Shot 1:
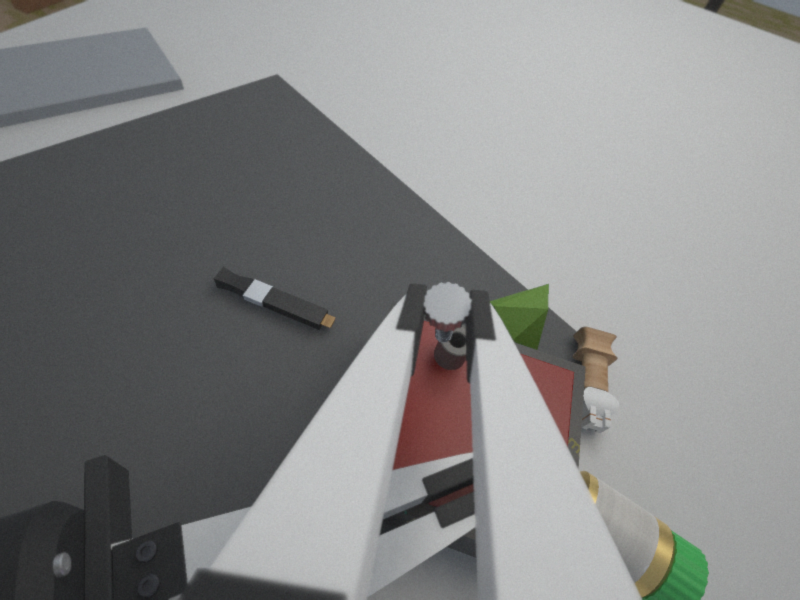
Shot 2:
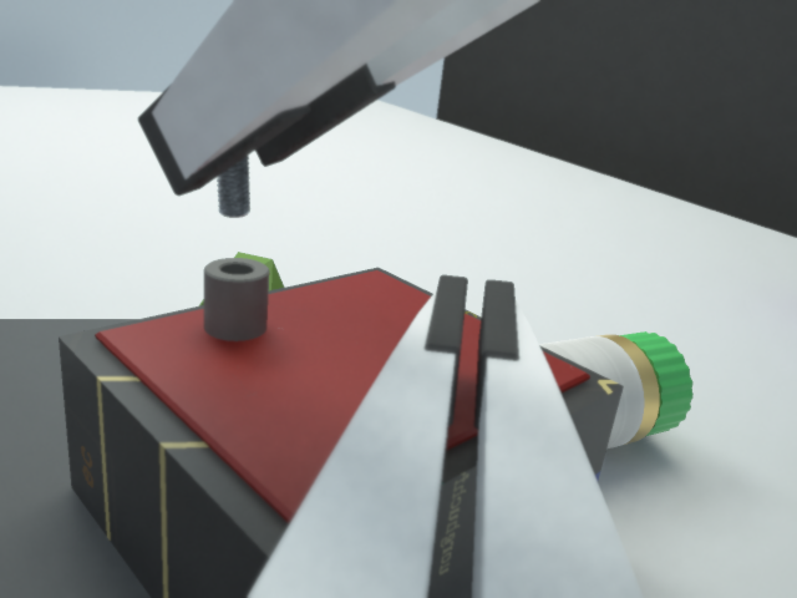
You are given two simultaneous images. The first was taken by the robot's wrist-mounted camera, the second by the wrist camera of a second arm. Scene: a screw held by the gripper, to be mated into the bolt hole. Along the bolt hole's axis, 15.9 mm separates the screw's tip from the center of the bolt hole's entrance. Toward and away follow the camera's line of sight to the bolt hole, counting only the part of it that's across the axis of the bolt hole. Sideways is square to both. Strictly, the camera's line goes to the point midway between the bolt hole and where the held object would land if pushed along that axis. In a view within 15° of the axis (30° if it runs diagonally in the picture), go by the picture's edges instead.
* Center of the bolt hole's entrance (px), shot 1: [457, 339]
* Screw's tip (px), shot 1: [443, 335]
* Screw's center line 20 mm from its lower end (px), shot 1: [446, 307]
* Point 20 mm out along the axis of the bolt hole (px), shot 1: [471, 313]
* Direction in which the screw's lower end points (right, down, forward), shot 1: [0.03, 0.49, 0.87]
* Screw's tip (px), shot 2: [234, 211]
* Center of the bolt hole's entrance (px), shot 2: [237, 268]
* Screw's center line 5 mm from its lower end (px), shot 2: [233, 186]
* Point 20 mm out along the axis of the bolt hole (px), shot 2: [239, 174]
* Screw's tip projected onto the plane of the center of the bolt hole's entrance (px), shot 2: [233, 290]
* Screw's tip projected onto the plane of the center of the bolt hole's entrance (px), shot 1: [434, 355]
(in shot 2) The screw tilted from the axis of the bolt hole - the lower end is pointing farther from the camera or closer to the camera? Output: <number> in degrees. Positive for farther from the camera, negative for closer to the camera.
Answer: 10
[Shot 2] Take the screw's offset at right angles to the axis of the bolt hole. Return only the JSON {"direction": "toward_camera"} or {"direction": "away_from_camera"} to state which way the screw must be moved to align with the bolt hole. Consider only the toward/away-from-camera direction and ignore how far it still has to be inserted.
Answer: {"direction": "away_from_camera"}
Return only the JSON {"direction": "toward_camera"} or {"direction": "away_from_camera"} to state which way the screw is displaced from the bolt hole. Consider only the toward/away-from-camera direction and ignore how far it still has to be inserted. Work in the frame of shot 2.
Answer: {"direction": "toward_camera"}
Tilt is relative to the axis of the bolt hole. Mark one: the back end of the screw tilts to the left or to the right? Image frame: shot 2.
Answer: left
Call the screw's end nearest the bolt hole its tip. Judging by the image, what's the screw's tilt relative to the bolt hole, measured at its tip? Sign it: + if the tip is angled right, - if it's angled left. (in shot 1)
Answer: 7°
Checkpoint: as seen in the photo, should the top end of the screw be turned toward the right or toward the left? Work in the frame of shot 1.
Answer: right
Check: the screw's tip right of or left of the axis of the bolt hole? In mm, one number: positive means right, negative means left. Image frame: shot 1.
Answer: -5.4
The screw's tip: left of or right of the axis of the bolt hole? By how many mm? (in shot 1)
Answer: Left, 5.4 mm
